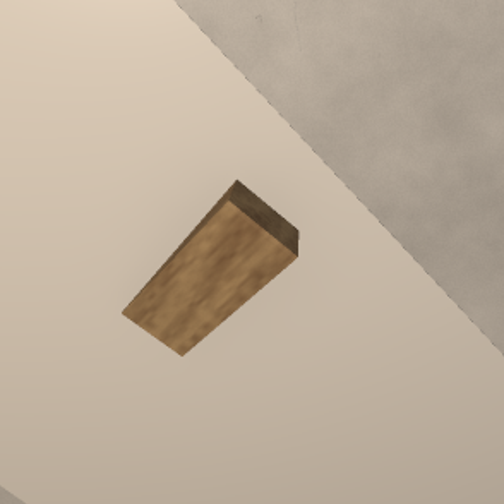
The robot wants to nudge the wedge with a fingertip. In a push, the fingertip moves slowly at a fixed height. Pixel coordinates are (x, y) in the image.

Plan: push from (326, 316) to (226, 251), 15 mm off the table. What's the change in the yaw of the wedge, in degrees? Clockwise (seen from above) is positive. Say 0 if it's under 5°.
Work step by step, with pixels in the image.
In the image, it goes mostly left.
The center of mass is at (221, 263).
The push's line passes above the center of mass.
Pushing left, above the center of mass, turns it counterclockwise.
Answer: -26
